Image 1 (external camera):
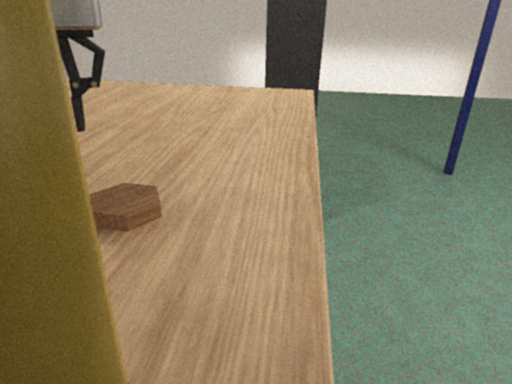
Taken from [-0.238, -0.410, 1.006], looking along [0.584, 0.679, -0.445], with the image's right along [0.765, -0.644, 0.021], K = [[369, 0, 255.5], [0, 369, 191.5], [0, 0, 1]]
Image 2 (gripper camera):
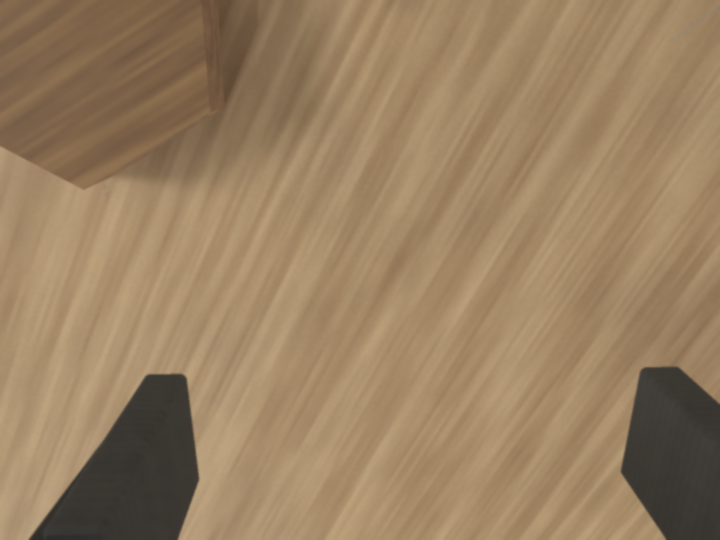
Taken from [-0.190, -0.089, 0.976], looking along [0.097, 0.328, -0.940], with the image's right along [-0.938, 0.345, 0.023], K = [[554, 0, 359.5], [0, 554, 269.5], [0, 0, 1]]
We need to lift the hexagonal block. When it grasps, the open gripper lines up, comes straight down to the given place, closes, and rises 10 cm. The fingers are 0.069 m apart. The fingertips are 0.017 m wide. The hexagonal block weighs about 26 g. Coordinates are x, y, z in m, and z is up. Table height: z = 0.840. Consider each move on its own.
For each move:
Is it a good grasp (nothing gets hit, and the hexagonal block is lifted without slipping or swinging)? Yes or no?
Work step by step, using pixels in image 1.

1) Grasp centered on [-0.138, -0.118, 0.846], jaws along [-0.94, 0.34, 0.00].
Open fingertips: [84, 212] and [166, 201]
Their height above the table: 0.006 m
Way in: clear.
The fingers overlap it by 0.009 m from their tips.
Width at the pads: 0.057 m
Once gripped, the pads press on it head-on.
Weight: about 26 g
Center of mass: [125, 205], 0.001 m horizontally from the middle of where it's gripped
The pads can hold that.
Answer: Yes

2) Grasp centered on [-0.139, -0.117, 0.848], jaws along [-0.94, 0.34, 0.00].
Open fingertips: [83, 210] and [165, 199]
Their height above the table: 0.008 m
Way in: clear.
The fingers overlap it by 0.007 m from their tips.
Width at the pads: 0.057 m
Once gripped, the pads press on it head-on.
Weight: about 26 g
Center of mass: [125, 205], 0.001 m horizontally from the middle of where it's gripped
The pads can hold that.
Answer: Yes

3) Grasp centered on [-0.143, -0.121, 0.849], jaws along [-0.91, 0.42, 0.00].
Open fingertips: [80, 210] and [163, 202]
Their height above the table: 0.009 m
Way in: clear.
The fingers overlap it by 0.006 m from their tips.
Width at the pads: 0.058 m
Once gripped, the pads press on it head-on.
Weight: about 26 g
Center of mass: [125, 205], 0.005 m horizontally from the middle of where it's gripped
The pads can hold that.
Answer: Yes

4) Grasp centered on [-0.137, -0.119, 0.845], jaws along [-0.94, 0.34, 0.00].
Open fingertips: [87, 213] and [168, 201]
Their height above the table: 0.005 m
Way in: clear.
The fingers overlap it by 0.010 m from their tips.
Width at the pads: 0.057 m
Once gripped, the pads press on it head-on.
Weight: about 26 g
Center of mass: [125, 205], 0.001 m horizontally from the middle of where it's gripped
The pads can hold that.
Answer: Yes

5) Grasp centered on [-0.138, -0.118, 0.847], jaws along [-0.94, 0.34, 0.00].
Open fingertips: [85, 212] and [166, 200]
Their height above the table: 0.007 m
Way in: clear.
The fingers overlap it by 0.008 m from their tips.
Width at the pads: 0.057 m
Once gripped, the pads press on it head-on.
Weight: about 26 g
Center of mass: [125, 205], 0.001 m horizontally from the middle of where it's gripped
The pads can hold that.
Answer: Yes

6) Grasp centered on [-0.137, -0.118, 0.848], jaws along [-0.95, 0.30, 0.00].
Open fingertips: [86, 210] and [167, 198]
Their height above the table: 0.008 m
Way in: clear.
The fingers overlap it by 0.007 m from their tips.
Width at the pads: 0.057 m
Once gripped, the pads press on it head-on.
Weight: about 26 g
Center of mass: [125, 205], 0.000 m horizontally from the middle of where it's gripped
The pads can hold that.
Answer: Yes
